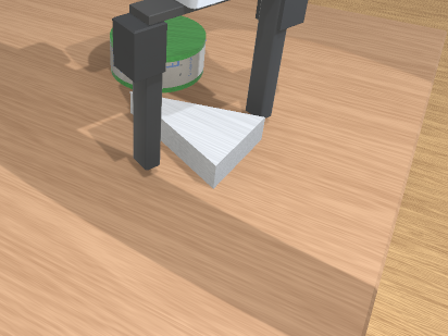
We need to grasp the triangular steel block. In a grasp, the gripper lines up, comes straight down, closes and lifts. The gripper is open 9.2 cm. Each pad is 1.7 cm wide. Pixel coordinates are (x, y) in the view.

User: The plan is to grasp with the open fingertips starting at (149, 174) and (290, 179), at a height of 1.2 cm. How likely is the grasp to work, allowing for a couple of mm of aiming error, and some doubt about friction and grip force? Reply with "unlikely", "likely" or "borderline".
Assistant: unlikely
